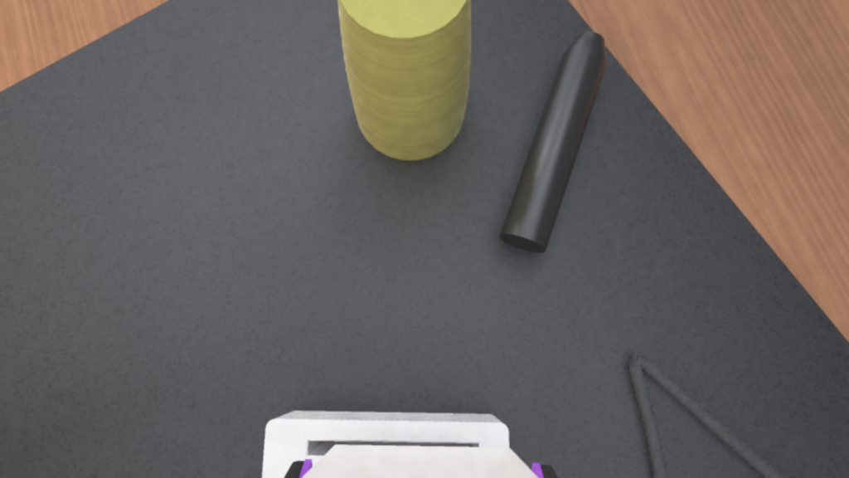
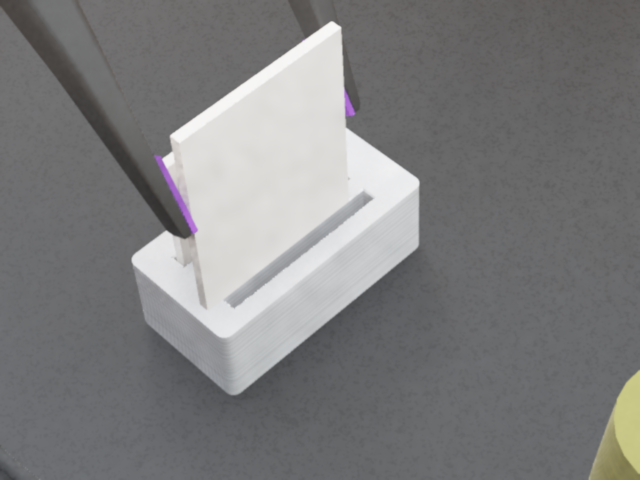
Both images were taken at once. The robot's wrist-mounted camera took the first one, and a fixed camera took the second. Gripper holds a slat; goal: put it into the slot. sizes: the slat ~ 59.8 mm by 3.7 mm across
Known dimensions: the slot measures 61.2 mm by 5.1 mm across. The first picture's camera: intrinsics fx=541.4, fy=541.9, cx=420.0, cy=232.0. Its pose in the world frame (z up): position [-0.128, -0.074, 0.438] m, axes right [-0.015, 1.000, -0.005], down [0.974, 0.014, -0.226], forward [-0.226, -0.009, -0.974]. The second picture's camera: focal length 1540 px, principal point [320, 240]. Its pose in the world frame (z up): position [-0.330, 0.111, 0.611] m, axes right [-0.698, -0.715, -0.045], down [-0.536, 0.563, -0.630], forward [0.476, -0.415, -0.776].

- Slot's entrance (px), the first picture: [393, 449]
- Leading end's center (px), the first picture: [422, 451]
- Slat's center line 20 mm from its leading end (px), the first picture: [422, 462]
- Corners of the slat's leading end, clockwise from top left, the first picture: [335, 444], [509, 447], [509, 459], [334, 456]
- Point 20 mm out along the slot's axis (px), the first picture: [389, 460]
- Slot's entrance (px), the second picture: [300, 246]
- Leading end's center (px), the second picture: [276, 252]
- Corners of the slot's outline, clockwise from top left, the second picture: [222, 298], [363, 189], [374, 197], [234, 307]
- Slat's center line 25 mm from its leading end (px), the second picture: [270, 199]
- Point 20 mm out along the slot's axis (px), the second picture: [296, 205]
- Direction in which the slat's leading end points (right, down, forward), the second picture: [0.05, 0.63, 0.78]
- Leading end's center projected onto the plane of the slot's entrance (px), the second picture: [277, 266]
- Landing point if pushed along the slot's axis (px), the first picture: [422, 448]
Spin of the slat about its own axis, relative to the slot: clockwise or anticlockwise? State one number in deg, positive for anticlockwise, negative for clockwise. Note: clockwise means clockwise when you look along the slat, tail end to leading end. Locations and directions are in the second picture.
0
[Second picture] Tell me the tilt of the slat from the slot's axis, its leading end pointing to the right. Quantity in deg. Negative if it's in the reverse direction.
0
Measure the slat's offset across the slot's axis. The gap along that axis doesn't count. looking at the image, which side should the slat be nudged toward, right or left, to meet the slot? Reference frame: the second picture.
right
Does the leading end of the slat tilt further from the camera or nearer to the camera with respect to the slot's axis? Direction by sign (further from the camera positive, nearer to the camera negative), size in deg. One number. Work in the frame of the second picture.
0
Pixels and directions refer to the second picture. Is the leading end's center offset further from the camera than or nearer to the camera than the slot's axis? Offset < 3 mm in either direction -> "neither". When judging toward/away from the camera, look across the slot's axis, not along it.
Nearer
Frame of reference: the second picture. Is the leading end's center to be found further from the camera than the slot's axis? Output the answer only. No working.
No
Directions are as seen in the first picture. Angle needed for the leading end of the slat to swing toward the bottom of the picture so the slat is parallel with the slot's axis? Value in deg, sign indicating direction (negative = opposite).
0
